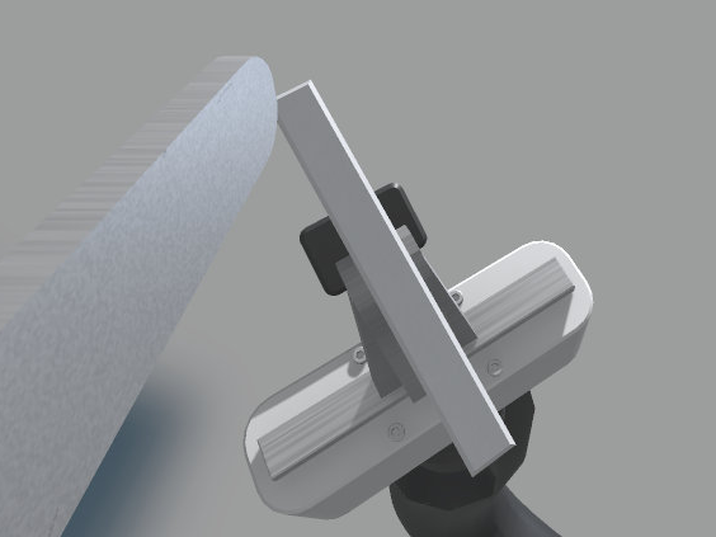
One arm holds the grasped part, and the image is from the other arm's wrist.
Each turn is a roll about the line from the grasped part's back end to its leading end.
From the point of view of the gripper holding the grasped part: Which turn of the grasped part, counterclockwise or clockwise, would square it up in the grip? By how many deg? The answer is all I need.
counterclockwise, 2 degrees
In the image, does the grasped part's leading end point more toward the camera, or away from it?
toward
